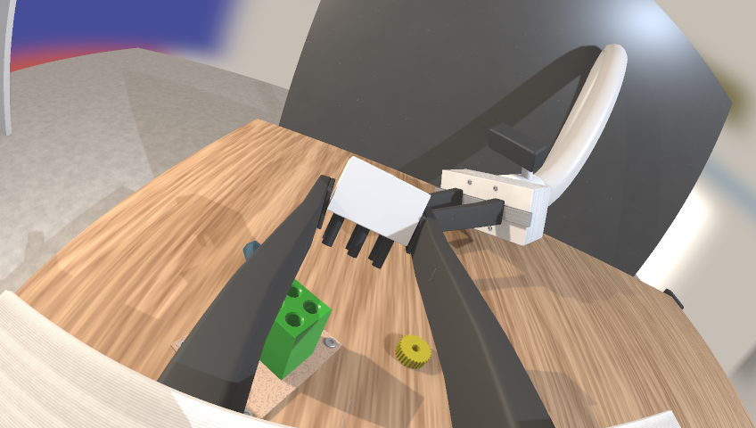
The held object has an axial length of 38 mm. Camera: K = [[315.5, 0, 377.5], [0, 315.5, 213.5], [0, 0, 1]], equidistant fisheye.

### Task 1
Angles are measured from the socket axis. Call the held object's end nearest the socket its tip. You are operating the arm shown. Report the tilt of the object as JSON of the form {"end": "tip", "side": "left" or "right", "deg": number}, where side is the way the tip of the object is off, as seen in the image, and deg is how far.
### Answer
{"end": "tip", "side": "left", "deg": 4.4}

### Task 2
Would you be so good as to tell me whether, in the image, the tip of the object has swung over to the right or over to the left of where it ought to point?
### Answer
It has swung 4.4° over to the left.

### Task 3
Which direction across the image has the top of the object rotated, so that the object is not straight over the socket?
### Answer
Right

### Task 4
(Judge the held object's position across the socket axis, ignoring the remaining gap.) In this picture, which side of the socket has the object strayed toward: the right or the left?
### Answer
It has strayed toward the right.

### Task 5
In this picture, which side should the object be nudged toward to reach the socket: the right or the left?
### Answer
It should be nudged toward the left.

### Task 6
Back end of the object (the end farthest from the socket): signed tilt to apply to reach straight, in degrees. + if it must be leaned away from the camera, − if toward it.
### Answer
-26.1°

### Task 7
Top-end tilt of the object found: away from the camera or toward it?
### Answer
The top end is tilted 26.1° away from the camera.

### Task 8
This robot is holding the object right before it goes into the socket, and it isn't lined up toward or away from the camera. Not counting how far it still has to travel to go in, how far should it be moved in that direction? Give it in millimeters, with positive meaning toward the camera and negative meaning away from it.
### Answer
+17 mm
